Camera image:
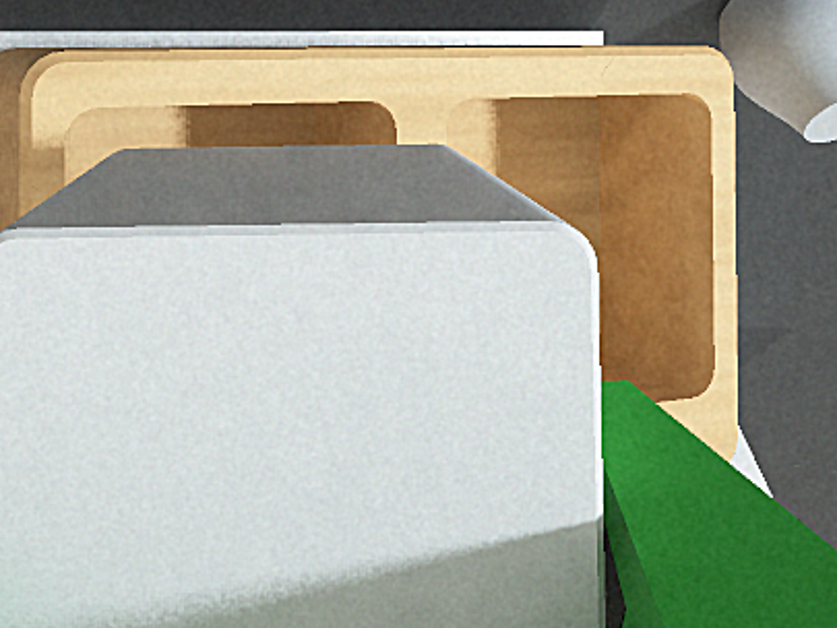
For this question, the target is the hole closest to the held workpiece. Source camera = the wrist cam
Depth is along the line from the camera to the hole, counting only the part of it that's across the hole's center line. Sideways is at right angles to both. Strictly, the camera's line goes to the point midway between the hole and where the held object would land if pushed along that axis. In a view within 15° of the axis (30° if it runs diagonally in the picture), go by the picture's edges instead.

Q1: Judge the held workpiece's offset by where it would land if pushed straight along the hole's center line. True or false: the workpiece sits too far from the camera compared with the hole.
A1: True

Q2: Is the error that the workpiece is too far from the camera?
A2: Yes

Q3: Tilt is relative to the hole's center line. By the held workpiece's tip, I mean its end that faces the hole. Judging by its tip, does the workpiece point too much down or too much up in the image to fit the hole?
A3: up

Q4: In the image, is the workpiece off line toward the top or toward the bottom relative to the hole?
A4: Toward the bottom

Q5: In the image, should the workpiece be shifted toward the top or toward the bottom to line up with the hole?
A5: Toward the top

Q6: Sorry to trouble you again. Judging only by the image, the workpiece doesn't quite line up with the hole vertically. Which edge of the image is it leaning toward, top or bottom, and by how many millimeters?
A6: Bottom, 2.4 mm

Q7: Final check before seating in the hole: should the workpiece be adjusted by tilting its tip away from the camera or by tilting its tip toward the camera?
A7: It should be adjusted by tilting its tip 18° toward the camera.

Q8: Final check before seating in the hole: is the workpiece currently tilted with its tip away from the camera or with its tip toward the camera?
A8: It is tilted with its tip 18° away from the camera.

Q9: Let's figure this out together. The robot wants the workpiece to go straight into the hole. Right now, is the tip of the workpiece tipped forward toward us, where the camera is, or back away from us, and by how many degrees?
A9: Back away from us, 18 degrees.
